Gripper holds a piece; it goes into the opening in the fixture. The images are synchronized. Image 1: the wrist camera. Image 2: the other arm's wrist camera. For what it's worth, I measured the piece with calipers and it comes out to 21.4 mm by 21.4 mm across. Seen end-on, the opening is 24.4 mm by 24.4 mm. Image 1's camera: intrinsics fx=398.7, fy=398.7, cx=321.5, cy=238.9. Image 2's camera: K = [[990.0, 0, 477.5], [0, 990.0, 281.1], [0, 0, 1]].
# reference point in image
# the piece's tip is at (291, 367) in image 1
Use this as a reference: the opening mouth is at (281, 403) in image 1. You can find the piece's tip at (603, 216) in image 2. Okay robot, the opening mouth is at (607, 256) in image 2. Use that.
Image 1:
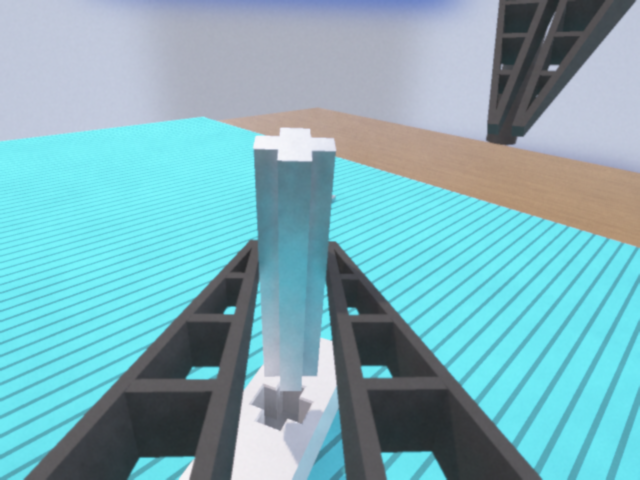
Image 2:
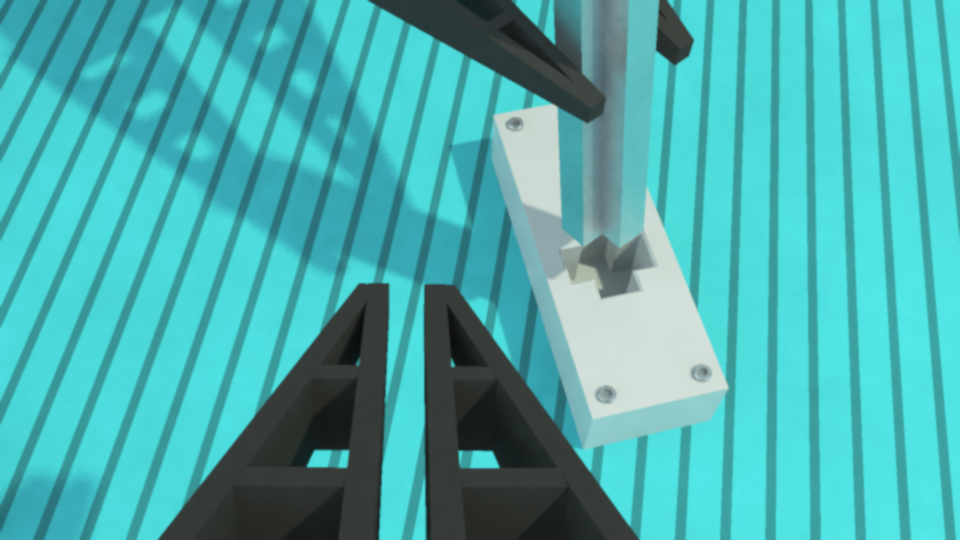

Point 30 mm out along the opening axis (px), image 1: (280, 351)
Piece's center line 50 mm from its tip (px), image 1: (292, 276)
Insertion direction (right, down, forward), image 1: [-0.03, 0.89, 0.46]
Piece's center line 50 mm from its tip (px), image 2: (605, 70)
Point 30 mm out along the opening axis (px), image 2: (622, 195)
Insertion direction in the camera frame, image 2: [-0.02, 0.50, 0.86]
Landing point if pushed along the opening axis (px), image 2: (593, 260)
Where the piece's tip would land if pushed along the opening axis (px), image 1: (291, 405)
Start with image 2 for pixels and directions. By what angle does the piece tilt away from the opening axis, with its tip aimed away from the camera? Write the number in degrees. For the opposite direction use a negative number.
-5
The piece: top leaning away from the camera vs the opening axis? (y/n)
Yes
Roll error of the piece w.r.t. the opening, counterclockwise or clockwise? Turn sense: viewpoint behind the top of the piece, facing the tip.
Counterclockwise
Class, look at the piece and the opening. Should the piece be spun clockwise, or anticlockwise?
clockwise
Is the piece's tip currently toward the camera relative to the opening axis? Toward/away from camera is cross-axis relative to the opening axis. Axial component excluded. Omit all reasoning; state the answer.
Yes
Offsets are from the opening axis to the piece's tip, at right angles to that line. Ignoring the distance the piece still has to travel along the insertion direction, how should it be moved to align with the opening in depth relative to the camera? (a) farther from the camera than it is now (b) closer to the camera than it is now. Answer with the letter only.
a
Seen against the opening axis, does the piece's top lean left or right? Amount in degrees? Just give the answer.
Left, 8 degrees
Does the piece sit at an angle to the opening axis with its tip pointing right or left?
Right
